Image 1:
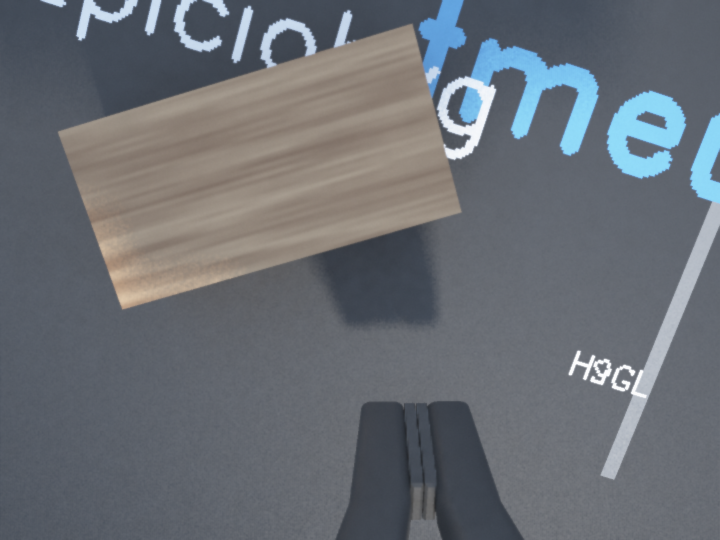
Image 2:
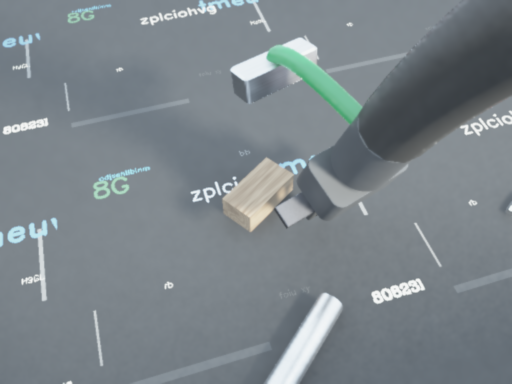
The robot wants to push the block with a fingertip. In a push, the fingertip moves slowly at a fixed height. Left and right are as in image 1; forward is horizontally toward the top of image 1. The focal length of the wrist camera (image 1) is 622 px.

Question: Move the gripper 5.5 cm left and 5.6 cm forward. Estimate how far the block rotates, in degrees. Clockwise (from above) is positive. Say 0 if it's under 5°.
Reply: 42

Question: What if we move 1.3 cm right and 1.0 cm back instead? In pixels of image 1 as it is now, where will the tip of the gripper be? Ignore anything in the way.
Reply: (478, 464)

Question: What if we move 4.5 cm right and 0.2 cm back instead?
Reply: (636, 431)
